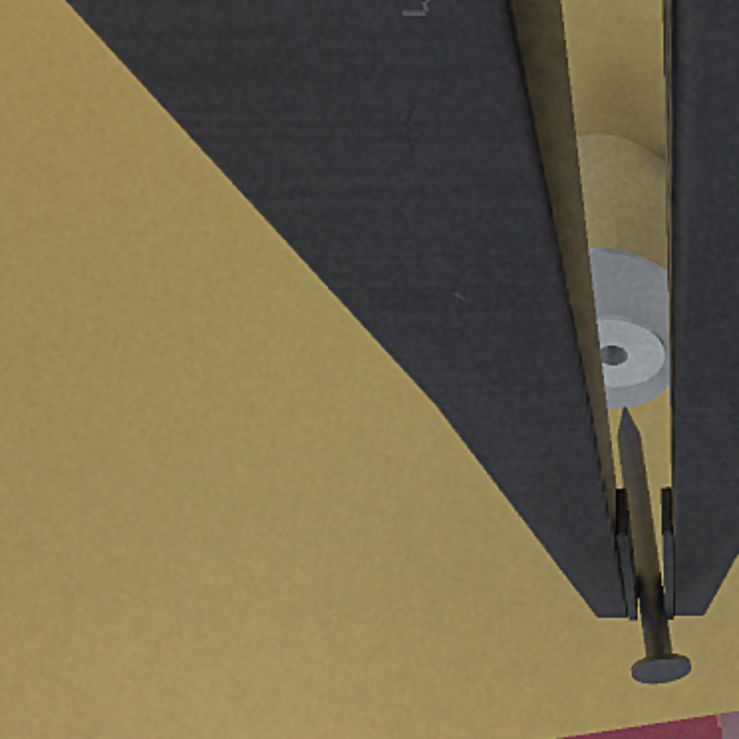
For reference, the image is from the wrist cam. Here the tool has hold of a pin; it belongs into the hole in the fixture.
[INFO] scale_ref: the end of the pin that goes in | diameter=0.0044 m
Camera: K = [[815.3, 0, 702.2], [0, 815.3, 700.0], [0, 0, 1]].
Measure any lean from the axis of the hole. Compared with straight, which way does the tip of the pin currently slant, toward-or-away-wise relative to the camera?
Away from the camera
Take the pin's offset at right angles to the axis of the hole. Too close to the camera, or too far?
Too far.
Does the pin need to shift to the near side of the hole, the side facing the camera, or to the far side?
near
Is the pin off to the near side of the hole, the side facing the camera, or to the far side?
far
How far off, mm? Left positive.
-2.0 mm
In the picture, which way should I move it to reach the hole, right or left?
left
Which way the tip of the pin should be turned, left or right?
It should be turned to the right.
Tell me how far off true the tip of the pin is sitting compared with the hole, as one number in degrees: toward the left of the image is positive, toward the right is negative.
5°
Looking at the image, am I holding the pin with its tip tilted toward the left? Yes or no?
Yes
